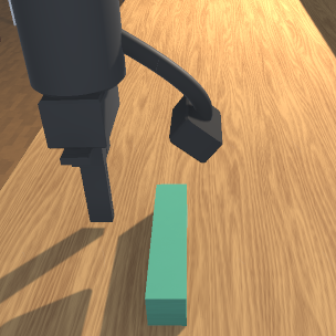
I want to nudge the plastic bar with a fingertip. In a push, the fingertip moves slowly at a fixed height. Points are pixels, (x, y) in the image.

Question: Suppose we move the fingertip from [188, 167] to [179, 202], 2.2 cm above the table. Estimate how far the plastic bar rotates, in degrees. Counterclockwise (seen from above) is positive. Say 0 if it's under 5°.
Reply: 0

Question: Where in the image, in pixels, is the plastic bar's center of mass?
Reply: [169, 245]
